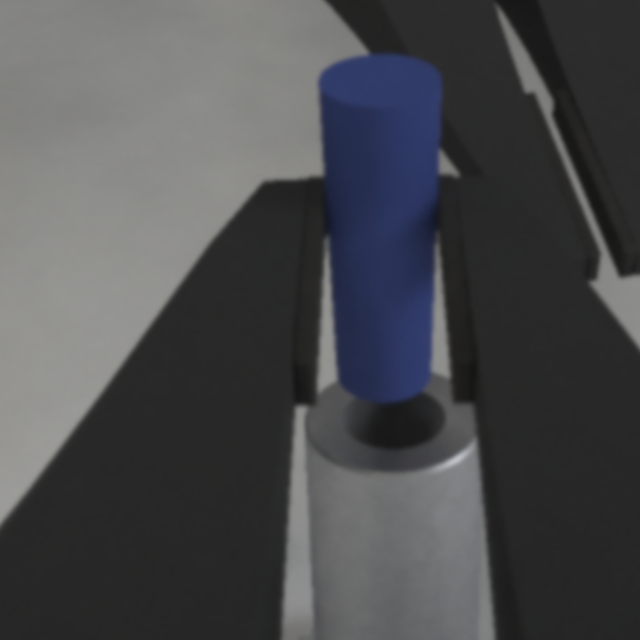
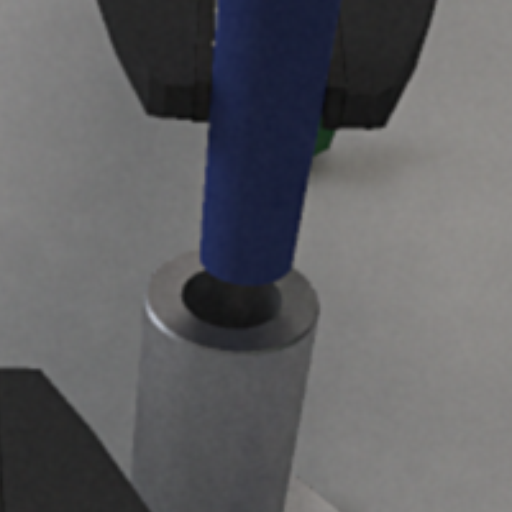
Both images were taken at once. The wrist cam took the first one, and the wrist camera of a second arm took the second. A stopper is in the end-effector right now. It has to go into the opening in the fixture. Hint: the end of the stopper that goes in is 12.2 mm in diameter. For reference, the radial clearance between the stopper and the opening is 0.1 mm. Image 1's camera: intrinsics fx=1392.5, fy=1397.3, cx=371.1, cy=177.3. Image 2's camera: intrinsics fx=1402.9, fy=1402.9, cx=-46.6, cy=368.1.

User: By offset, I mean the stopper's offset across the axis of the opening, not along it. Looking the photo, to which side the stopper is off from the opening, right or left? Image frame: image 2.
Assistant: Right

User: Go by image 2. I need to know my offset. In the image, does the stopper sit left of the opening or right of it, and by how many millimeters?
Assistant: Right of it, 1.1 mm

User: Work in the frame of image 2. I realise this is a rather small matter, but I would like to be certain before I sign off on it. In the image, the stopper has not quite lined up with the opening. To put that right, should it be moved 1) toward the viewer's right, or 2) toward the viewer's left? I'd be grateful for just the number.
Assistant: 2

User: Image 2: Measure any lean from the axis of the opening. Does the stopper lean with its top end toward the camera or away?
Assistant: away

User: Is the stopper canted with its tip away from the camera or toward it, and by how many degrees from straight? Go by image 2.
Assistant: Tip toward the camera, 2°
